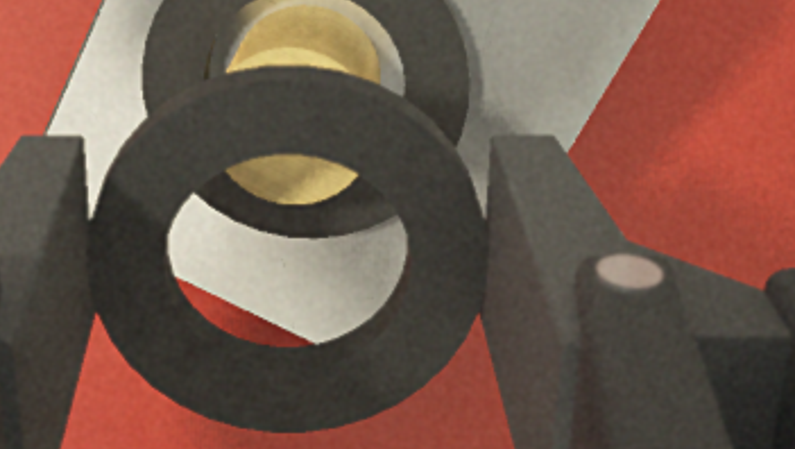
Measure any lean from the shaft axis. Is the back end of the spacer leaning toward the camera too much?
No
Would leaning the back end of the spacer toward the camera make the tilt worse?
No
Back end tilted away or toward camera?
away
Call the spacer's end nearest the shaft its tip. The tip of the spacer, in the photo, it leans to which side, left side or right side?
left
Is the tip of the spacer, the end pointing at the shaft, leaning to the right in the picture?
No
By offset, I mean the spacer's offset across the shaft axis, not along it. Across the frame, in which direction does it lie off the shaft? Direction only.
right
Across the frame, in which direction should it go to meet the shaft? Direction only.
left
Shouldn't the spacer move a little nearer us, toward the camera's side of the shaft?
Yes
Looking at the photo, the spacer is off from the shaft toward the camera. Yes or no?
No
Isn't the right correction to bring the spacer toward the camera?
Yes
